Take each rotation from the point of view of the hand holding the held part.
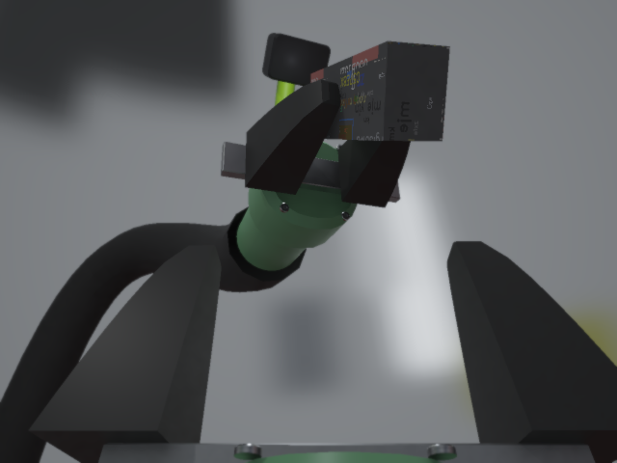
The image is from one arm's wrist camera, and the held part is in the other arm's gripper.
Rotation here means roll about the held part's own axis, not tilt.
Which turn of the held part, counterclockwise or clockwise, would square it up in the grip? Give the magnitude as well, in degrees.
counterclockwise, 10 degrees
